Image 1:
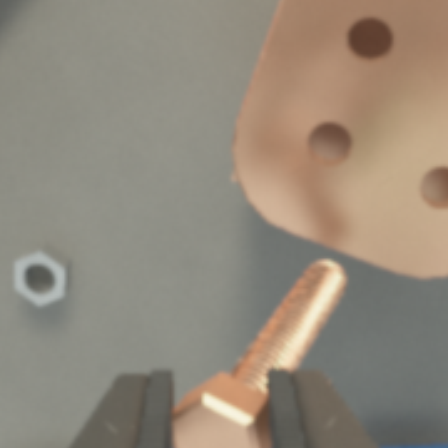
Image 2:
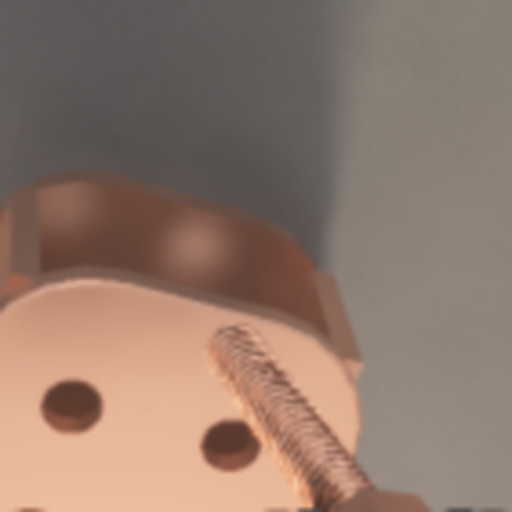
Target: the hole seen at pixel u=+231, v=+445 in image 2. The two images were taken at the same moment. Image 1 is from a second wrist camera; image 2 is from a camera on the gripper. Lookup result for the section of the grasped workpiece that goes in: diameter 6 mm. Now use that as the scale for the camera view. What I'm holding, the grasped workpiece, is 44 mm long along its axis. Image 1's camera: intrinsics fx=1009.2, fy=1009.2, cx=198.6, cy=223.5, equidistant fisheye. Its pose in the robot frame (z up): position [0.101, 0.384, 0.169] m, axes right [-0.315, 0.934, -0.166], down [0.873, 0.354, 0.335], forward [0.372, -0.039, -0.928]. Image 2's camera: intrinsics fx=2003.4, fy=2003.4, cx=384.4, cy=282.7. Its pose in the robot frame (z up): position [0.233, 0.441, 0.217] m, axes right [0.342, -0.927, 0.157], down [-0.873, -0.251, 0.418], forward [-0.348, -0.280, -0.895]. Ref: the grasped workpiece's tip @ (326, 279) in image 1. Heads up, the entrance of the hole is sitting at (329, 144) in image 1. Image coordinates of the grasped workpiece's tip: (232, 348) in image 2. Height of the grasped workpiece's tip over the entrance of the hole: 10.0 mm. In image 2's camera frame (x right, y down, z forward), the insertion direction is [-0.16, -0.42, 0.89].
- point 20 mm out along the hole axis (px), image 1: (322, 186)
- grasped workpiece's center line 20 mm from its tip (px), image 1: (283, 342)
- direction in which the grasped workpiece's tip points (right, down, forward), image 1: [0.37, -0.33, 0.87]
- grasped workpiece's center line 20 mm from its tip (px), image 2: (298, 440)
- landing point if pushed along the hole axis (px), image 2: (223, 304)
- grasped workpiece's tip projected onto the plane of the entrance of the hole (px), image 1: (329, 253)

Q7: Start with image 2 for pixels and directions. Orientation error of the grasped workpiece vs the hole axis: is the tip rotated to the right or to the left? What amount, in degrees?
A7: left, 12°

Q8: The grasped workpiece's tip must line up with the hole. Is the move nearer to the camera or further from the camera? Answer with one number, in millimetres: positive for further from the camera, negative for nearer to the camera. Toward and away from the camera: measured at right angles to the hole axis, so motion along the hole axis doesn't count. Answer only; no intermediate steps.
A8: 16.5

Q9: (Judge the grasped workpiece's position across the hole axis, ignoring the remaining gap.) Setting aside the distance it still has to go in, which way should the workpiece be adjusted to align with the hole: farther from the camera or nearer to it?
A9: Farther
